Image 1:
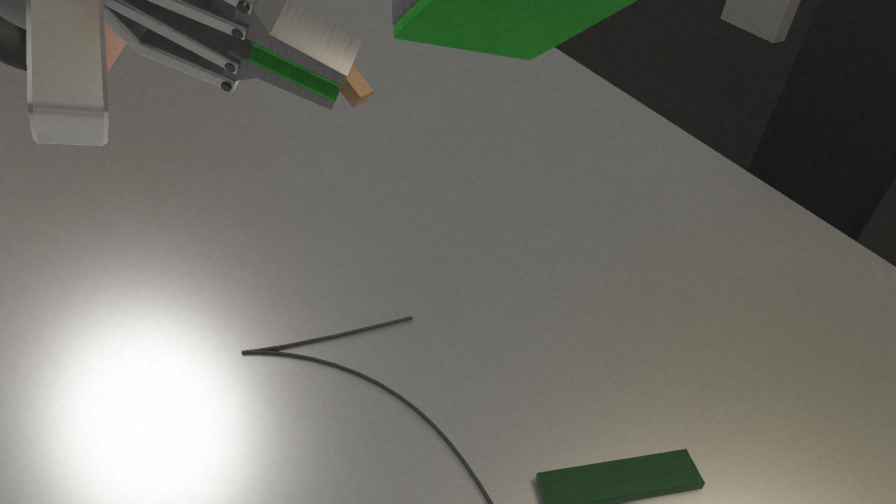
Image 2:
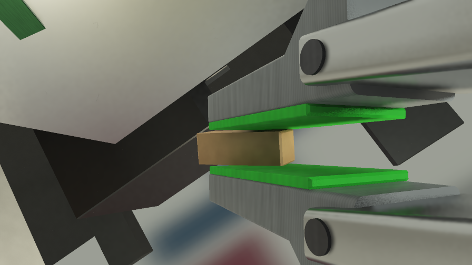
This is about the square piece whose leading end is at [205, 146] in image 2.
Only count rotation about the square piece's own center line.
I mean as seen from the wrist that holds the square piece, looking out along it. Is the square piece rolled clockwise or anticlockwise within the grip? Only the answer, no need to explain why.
anticlockwise
